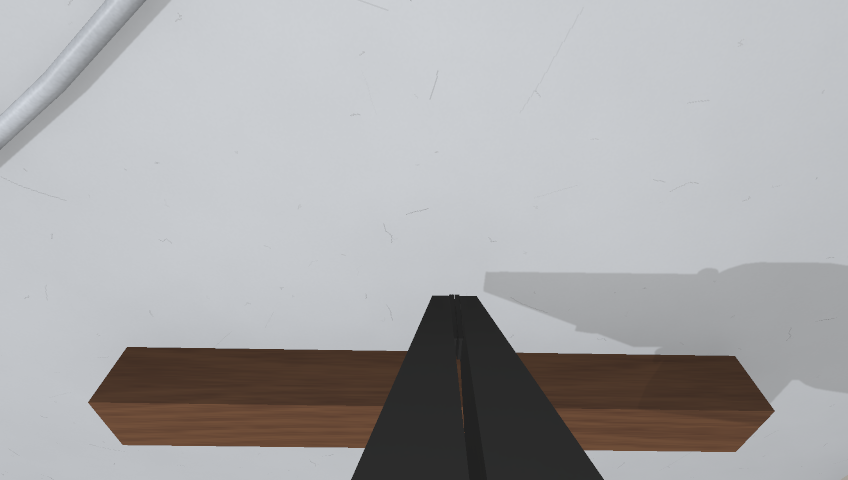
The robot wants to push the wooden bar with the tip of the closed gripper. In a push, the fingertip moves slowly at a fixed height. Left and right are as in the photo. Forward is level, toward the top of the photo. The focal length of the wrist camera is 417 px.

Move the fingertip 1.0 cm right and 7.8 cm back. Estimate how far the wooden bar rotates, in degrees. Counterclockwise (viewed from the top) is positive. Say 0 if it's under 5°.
-17
